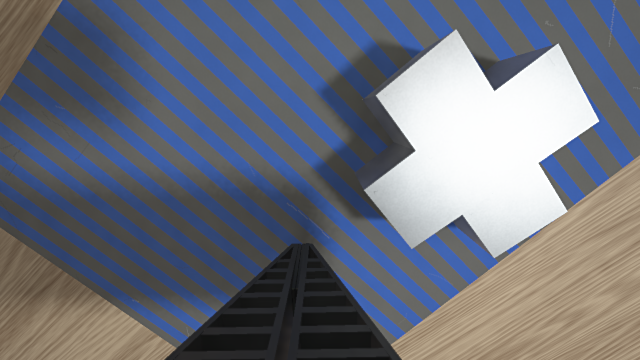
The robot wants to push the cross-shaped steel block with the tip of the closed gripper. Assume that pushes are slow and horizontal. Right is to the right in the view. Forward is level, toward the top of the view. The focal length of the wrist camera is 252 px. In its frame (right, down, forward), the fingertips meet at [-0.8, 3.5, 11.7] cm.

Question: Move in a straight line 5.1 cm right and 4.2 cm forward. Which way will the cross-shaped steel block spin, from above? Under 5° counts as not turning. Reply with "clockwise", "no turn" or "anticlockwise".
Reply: no turn

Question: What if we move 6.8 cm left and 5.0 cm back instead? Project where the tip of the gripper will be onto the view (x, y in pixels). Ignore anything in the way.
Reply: [173, 340]
